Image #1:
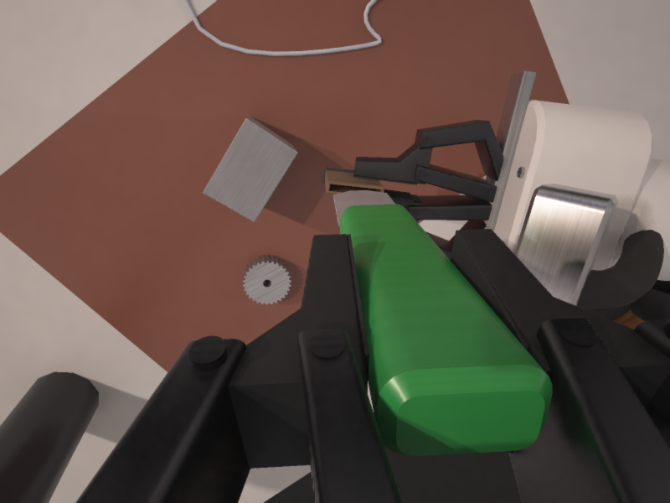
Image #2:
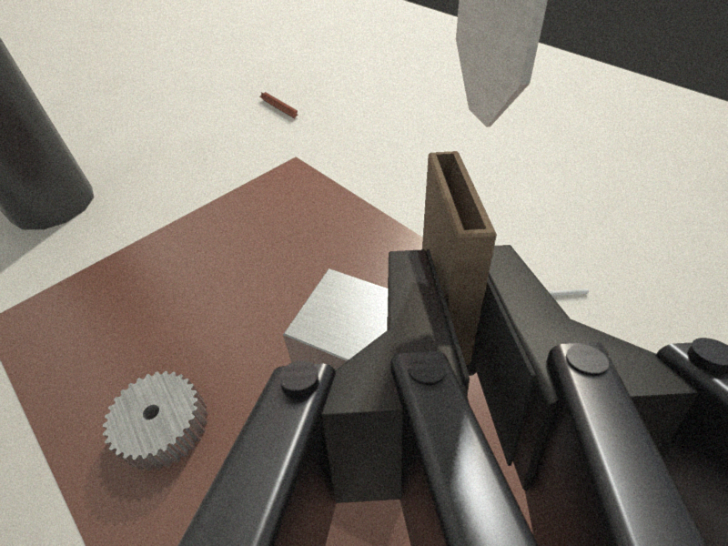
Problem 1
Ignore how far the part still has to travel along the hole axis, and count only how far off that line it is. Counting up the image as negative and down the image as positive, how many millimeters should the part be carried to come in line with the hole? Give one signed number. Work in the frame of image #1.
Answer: +2 mm

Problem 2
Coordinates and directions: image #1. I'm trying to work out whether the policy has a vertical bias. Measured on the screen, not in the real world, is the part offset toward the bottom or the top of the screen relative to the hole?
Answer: Top

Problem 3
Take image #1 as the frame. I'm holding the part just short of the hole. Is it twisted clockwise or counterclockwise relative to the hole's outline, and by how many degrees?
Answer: Counterclockwise, 8 degrees.

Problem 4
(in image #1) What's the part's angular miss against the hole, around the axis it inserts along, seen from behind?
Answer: 8 degrees counterclockwise
